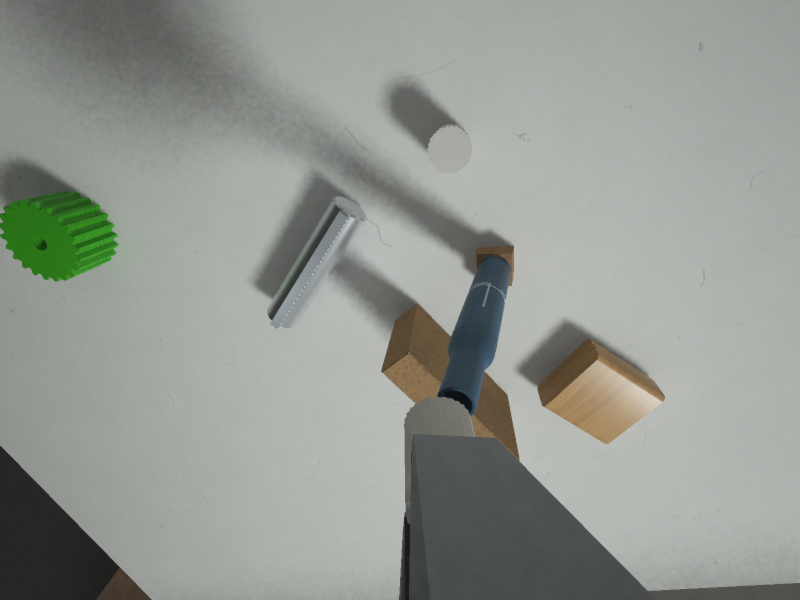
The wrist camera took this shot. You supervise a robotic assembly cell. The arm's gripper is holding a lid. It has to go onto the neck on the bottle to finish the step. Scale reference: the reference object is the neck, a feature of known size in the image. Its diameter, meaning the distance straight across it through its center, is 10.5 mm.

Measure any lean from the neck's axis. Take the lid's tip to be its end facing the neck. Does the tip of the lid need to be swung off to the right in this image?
Yes.

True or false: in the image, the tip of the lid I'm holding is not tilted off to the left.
False

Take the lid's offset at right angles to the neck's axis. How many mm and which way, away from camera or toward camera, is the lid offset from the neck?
3 mm away from the camera.

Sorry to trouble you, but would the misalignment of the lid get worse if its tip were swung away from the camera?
Yes

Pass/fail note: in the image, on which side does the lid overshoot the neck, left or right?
Left

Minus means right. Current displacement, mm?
3 mm

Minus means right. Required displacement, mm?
-3 mm
